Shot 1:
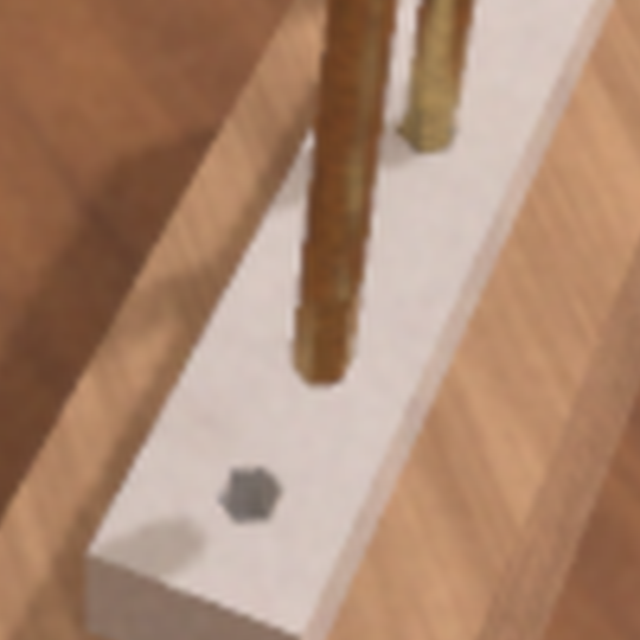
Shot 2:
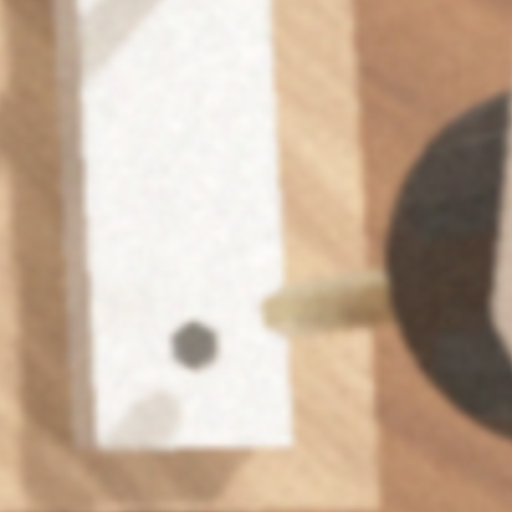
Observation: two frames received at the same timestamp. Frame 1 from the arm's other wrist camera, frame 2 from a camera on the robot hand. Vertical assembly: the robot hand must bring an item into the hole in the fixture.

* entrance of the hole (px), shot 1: (249, 493)
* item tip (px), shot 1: (321, 364)
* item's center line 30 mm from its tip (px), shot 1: (354, 76)
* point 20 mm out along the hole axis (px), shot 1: (265, 324)
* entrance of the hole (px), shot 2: (194, 346)
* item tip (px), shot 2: (282, 312)
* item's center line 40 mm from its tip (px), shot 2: (441, 287)
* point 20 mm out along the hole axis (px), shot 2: (257, 338)
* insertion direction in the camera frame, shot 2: [-0.01, 0.14, 0.99]
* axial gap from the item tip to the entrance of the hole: 14.6 mm
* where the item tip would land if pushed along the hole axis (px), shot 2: (235, 320)
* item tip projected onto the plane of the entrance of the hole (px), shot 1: (308, 485)
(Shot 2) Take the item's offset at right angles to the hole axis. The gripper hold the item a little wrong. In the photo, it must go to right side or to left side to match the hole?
Left side
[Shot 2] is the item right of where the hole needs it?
yes
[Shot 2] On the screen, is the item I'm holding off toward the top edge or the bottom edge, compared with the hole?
top
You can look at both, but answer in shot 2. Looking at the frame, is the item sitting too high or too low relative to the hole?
Too high
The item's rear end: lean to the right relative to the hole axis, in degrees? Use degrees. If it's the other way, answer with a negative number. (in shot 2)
0
